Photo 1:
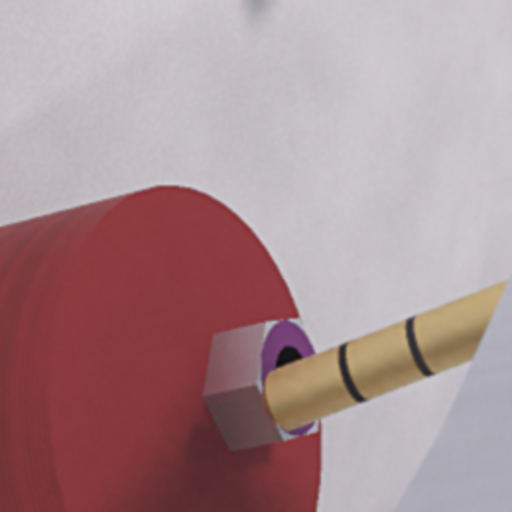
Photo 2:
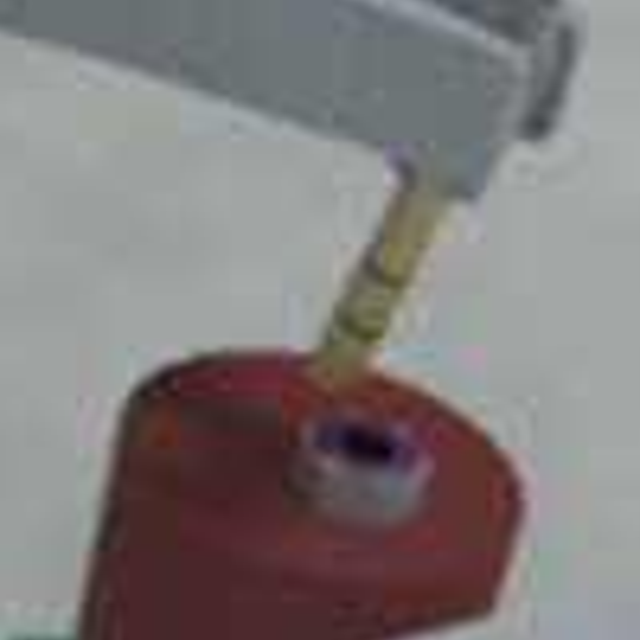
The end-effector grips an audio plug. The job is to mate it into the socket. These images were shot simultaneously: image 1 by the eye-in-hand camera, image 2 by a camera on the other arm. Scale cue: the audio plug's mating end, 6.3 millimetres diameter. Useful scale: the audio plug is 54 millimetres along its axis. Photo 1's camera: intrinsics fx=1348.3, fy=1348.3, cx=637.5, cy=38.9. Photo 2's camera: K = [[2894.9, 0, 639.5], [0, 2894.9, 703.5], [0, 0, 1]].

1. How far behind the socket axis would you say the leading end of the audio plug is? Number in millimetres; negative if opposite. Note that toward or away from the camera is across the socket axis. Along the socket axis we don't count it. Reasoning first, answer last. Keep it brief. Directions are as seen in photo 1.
Photo 1: tip at [272, 403], socket at [292, 377]
Photo 2: tip at [328, 381], socket at [367, 446]
Let g be the gap along the axis, d the offset away from photo 1's camera, and s the offset downward in photo 1
s ≈ 2.3 mm
In photo 1 it looks -2.3 mm out along the axis: 0.87 g + 0.5 d = -2.3
In photo 2 it looks 6.0 mm out along the axis: 0.86 g - 0.45 d - 0.23 s = 6.0
Solving: g = 2.7 mm, d = -9.3 mm
Answer: -9.3

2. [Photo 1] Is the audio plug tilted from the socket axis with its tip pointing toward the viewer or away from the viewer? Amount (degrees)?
7 deg toward

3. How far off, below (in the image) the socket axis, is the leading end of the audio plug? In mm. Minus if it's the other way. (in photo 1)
2.3

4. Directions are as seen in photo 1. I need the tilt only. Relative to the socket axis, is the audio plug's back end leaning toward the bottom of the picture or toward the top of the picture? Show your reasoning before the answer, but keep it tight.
Tip at [272, 403]
20 mm back along its center line: [450, 335]
If it were straight, that would be at [449, 366]
The difference has a component of 30.2 px toward the top of the picture
At about 10.11 px/mm, that's 30.2 / 10.11 = 3.0 mm
Its back end leans asin(3.0 / 20) = 9° that way, so its tip points toward the bottom of the picture
Answer: Up
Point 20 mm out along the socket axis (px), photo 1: [457, 341]
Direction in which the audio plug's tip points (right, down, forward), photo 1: [-0.93, 0.37, 0.08]
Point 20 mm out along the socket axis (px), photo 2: [408, 294]
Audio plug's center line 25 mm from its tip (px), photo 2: [417, 208]
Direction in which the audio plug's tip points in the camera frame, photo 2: [-0.45, 0.70, 0.55]
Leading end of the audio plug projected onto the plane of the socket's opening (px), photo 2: [323, 401]
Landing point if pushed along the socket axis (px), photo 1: [249, 408]
